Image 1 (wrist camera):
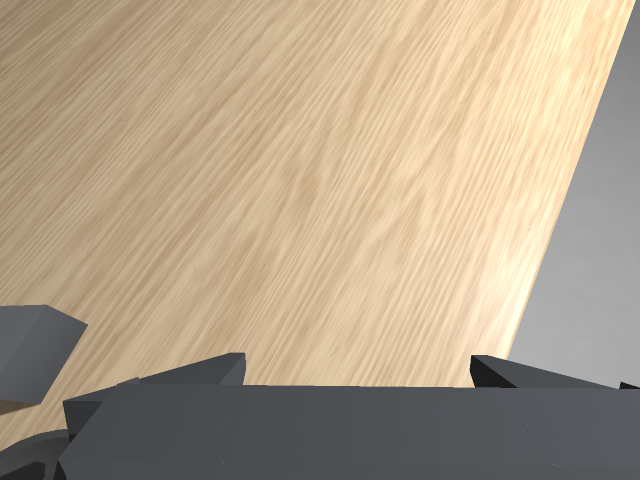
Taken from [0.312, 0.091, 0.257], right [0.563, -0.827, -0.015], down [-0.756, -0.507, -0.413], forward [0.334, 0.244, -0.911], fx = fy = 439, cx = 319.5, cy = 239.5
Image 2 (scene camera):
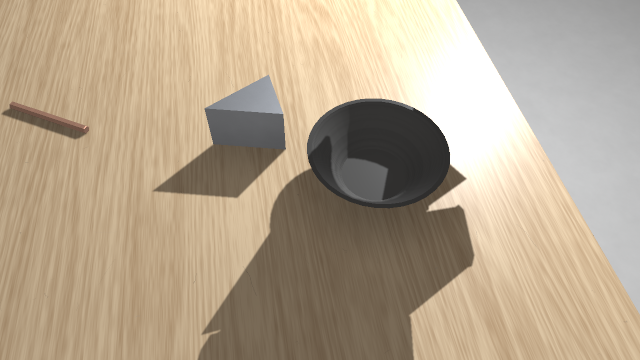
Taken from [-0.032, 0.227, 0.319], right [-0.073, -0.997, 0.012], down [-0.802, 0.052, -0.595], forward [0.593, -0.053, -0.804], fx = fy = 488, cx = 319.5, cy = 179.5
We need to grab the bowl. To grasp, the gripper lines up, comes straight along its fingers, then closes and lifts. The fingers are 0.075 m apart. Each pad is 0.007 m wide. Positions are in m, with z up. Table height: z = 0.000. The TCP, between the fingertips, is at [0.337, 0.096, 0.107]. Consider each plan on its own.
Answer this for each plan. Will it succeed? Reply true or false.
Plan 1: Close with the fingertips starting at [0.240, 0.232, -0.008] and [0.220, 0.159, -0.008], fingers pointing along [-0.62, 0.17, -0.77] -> false
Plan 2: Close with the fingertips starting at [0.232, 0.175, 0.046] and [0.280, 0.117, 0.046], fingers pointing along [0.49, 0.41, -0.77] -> false
